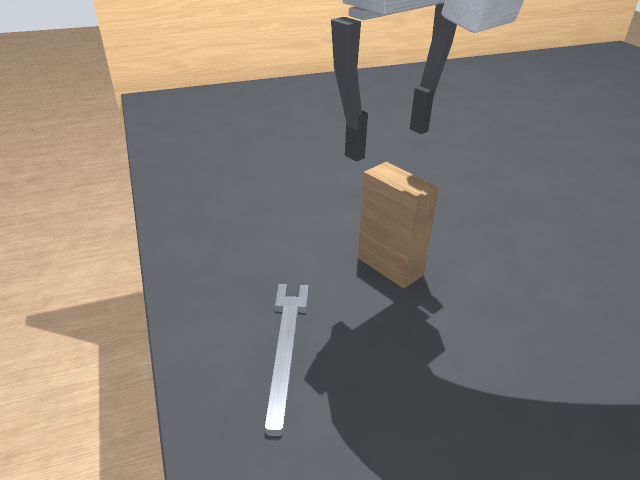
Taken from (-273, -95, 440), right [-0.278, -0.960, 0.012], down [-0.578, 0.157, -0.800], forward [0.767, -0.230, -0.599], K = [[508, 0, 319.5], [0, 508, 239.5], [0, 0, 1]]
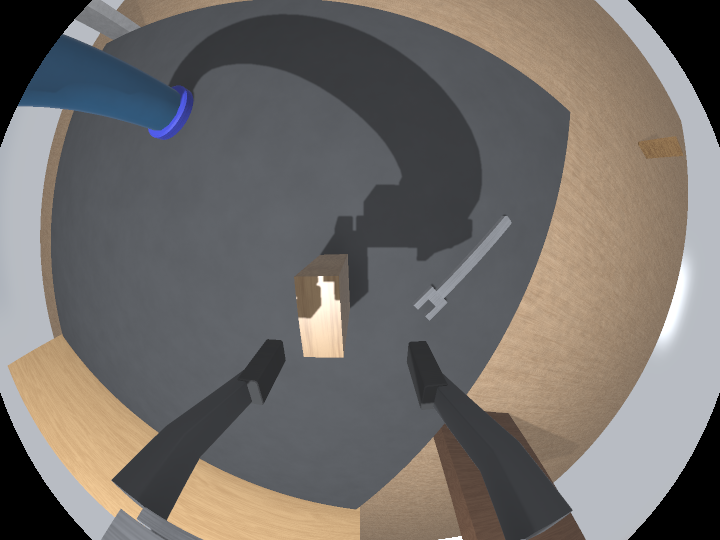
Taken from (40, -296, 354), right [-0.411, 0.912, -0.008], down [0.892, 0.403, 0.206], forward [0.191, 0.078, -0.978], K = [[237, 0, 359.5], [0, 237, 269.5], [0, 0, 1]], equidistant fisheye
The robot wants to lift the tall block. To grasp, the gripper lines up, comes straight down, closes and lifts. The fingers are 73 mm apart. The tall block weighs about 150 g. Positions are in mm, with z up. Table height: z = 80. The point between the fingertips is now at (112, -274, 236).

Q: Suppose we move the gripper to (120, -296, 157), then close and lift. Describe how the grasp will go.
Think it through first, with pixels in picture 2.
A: Open fingertips: (285, 303) and (364, 304)
Their height above the table: 77 mm
Way in: clear.
The fingers overlap it by 34 mm from their tips.
Width at the pads: 33 mm
Once gripped, the pads press on it head-on.
Weight: about 150 g
Center of mass: (329, 297), 1 mm horizontally from the middle of where it's gripped
The pads can hold that.
Answer: It's held firmly, and lifts cleanly.

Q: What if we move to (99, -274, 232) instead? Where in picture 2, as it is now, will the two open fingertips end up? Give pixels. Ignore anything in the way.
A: (292, 331) and (416, 332)

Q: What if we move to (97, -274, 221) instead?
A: (297, 321) and (414, 321)
